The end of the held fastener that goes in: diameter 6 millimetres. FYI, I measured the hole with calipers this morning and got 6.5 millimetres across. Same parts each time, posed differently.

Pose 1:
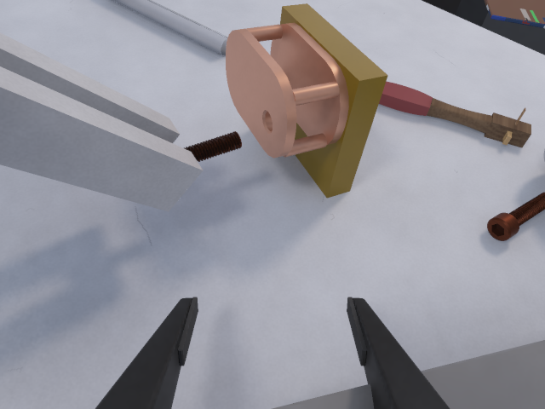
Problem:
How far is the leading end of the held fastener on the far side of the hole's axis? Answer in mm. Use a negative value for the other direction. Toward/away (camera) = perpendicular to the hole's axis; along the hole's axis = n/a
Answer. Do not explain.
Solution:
2
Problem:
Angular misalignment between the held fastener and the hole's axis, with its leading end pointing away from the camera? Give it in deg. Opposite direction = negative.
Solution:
1
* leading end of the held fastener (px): (238, 139)
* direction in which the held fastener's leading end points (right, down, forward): [0.87, -0.35, 0.35]

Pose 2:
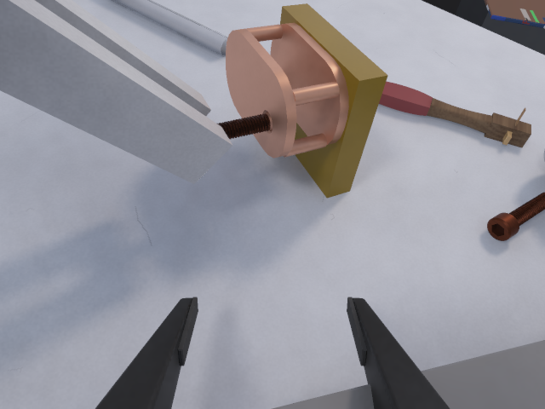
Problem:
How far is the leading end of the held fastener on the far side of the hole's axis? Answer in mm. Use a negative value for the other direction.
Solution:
0
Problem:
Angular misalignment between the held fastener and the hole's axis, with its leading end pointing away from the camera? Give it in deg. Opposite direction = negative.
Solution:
0
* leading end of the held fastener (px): (267, 122)
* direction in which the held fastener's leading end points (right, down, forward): [0.90, -0.26, 0.36]

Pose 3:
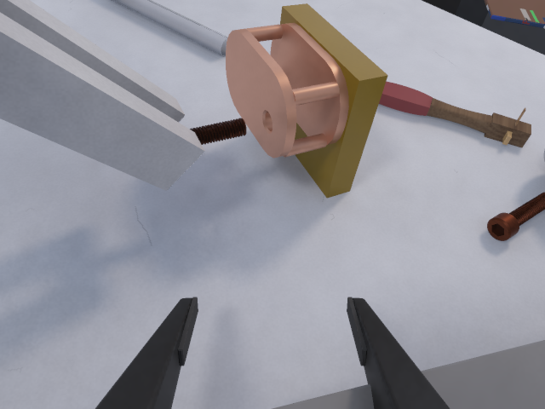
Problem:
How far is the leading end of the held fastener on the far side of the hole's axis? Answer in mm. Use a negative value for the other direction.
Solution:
0
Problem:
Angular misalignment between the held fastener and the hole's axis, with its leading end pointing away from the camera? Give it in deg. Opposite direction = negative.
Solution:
0
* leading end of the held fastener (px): (243, 126)
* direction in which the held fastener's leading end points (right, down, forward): [0.90, -0.26, 0.36]

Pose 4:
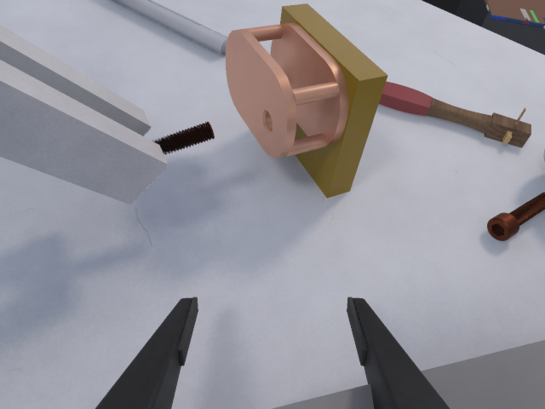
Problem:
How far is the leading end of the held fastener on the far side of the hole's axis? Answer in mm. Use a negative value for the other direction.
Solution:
-1
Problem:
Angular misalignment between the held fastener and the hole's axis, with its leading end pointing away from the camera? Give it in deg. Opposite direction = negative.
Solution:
-6
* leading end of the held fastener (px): (211, 130)
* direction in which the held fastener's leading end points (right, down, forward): [0.90, -0.36, 0.24]

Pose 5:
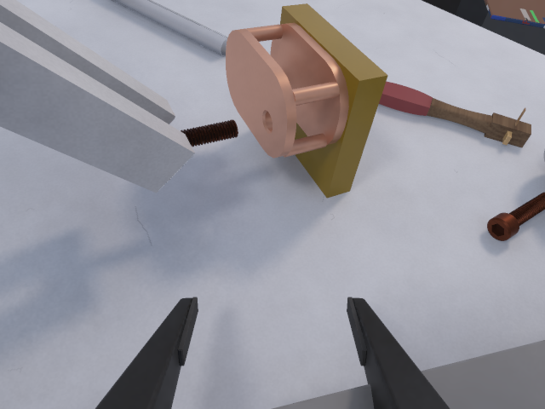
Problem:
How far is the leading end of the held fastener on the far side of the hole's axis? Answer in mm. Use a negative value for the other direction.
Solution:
0
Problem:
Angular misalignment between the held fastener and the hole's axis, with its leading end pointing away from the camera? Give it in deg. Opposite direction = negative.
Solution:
0
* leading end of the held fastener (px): (235, 128)
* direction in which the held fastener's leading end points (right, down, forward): [0.90, -0.26, 0.35]

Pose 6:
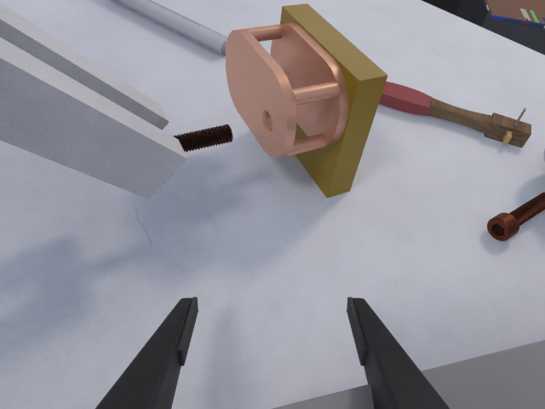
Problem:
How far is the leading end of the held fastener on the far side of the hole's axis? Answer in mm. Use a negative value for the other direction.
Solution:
-1
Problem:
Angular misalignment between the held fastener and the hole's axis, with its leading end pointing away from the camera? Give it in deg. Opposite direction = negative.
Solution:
0
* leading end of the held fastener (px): (229, 133)
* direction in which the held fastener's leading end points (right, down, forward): [0.90, -0.26, 0.36]

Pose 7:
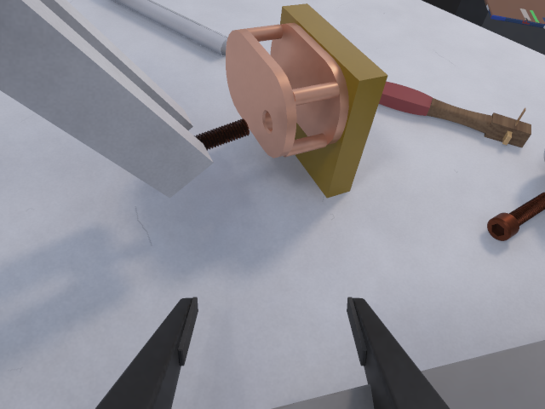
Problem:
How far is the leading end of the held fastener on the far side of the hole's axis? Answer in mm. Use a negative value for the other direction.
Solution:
0
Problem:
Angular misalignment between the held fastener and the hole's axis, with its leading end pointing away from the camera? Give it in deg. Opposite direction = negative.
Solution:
-3
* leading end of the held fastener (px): (245, 126)
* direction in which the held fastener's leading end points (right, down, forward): [0.89, -0.37, 0.28]

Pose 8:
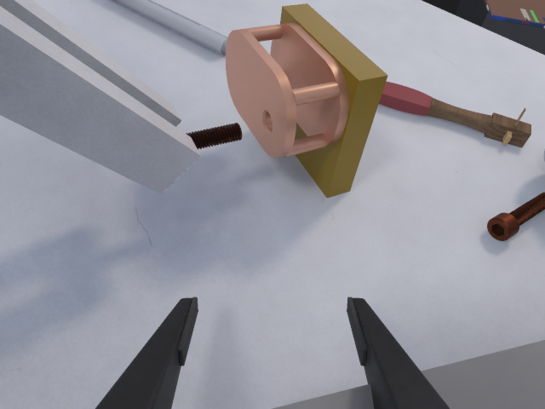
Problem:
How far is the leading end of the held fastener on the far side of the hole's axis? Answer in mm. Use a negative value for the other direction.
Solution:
1
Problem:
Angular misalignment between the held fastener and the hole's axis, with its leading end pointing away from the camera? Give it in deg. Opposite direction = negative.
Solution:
0
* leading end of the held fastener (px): (238, 131)
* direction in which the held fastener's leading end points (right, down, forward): [0.90, -0.26, 0.36]
